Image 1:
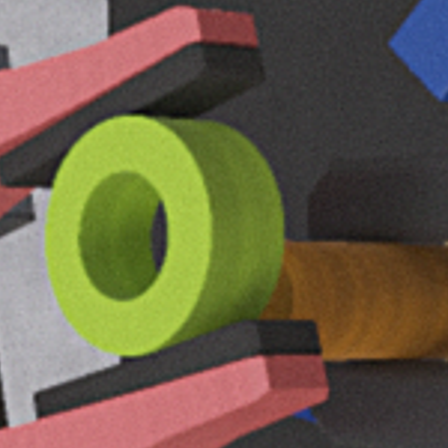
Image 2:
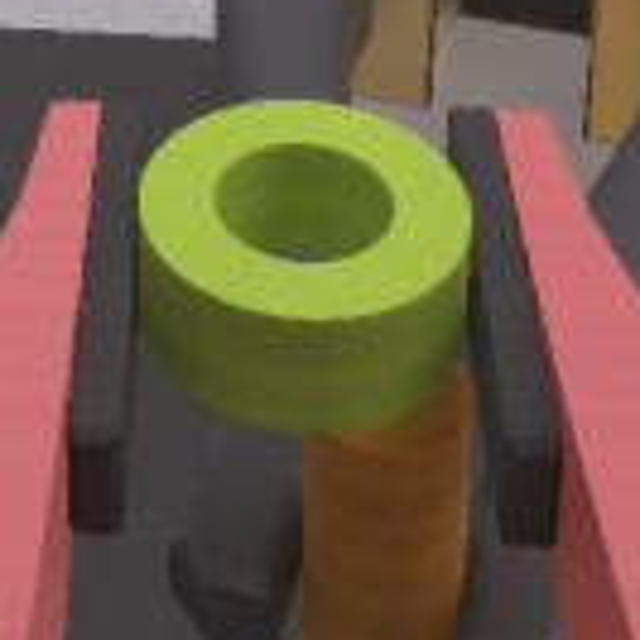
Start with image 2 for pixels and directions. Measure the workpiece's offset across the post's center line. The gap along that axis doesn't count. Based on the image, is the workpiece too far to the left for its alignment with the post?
Yes

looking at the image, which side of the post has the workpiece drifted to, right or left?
left

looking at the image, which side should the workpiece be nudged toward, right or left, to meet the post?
right

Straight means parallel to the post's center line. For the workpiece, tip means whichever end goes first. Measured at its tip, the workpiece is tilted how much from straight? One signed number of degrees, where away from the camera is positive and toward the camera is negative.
-2°
